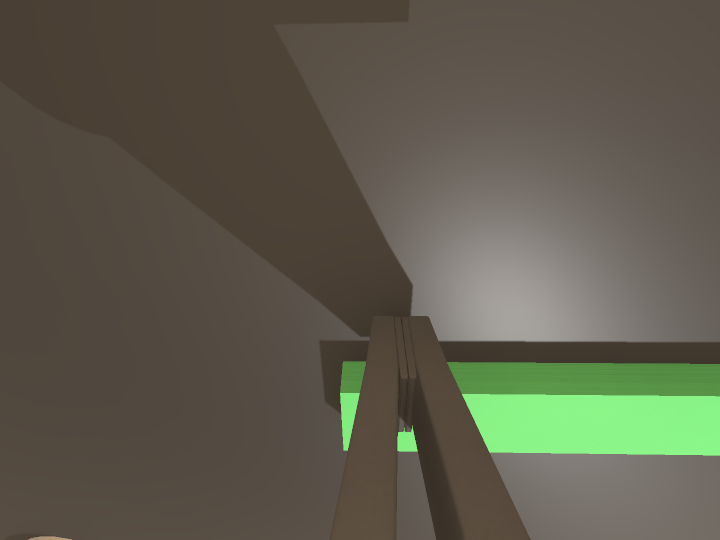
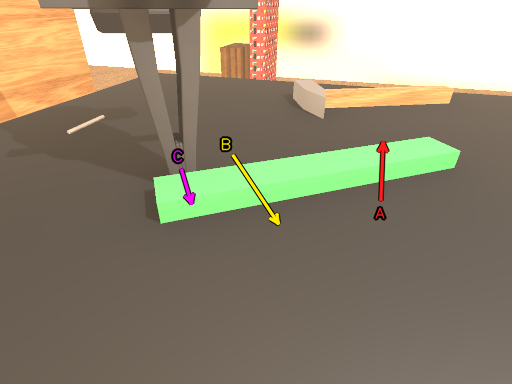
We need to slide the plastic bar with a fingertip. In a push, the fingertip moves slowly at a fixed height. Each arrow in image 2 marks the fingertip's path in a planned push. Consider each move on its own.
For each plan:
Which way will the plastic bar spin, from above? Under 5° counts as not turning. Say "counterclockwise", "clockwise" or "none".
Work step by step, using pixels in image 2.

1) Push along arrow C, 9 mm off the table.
Center of mass: [319, 172]
Path: [181, 169] to [191, 202]
Looking along the push, its line passes 97 mm right of the center of mass.
Pushing on the right turns it counterclockwise.
Answer: counterclockwise

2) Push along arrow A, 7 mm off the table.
Center of mass: [319, 172]
Path: [380, 199] to [383, 143]
Looking along the push, its line passes 44 mm right of the center of mass.
Pushing on the right turns it counterclockwise.
Answer: counterclockwise
